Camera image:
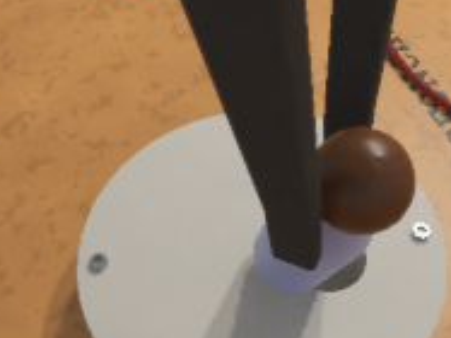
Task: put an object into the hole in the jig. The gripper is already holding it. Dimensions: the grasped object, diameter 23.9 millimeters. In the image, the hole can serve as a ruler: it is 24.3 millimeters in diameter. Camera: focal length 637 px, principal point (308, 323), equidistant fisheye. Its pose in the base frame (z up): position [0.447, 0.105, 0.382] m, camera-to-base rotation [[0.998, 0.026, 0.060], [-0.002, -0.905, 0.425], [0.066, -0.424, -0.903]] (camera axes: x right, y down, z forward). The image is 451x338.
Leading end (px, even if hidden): (292, 253)
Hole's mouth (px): (327, 257)
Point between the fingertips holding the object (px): (321, 208)
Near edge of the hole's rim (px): (323, 291)
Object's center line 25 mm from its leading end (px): (311, 233)
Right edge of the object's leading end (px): (329, 260)
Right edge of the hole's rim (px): (366, 262)
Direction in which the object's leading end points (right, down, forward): [-0.22, 0.10, 0.97]
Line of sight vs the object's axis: 17°
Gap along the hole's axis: 4.9 mm
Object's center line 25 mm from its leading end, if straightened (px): (296, 204)
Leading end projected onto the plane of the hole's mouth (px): (292, 261)
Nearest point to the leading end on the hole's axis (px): (328, 248)
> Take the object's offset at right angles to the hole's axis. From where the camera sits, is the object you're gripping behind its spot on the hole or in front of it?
In front
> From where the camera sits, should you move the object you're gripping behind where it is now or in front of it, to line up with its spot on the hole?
Behind
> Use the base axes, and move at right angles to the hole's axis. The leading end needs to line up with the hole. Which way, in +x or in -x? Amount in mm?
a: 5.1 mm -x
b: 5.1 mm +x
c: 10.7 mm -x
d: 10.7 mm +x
d
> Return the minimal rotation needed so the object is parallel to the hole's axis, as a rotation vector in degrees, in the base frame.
[-19, -9, 0]
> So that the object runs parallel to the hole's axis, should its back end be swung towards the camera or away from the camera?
Away
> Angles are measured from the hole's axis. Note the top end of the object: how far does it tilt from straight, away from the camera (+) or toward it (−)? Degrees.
-18°
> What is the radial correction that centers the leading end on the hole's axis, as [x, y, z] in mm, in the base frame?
[10.7, 2.1, 0.0]
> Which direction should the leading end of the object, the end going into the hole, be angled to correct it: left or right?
right
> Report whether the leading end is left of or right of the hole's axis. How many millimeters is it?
10.4 mm left
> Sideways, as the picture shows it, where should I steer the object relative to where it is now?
Further right
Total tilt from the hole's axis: 21°
